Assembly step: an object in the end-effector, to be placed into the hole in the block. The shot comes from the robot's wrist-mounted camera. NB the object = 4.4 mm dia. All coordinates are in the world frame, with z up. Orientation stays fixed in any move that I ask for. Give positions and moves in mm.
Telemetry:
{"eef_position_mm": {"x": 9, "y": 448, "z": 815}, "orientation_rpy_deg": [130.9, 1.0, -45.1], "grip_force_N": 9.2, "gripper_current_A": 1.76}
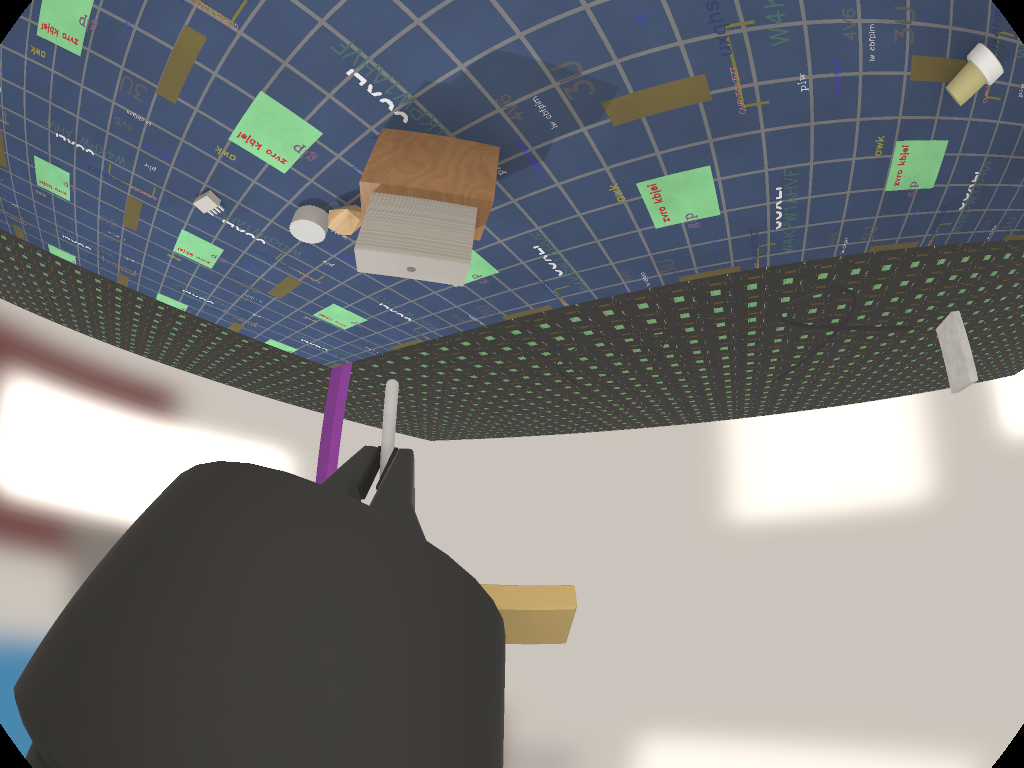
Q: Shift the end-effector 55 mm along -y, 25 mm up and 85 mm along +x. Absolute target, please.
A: {"x": 94, "y": 393, "z": 840}
